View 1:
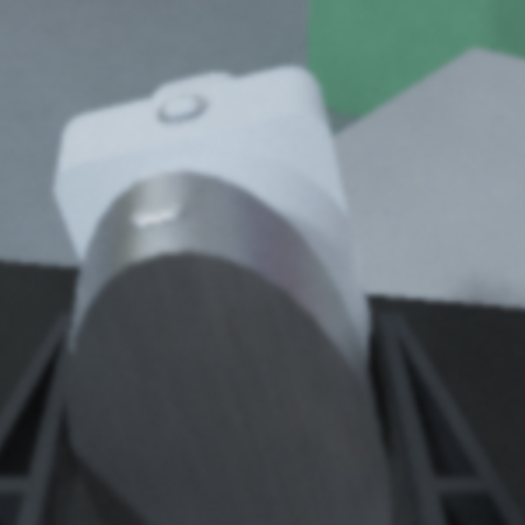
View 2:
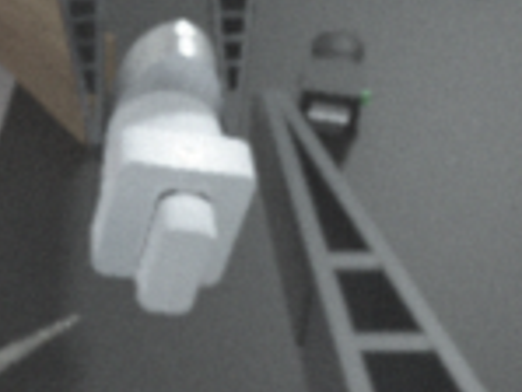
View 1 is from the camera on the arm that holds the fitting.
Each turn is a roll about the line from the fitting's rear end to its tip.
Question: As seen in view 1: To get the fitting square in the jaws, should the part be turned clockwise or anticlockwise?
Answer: clockwise
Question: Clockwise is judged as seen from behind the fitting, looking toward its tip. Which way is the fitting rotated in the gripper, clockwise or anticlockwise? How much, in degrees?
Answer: anticlockwise, 14 deg
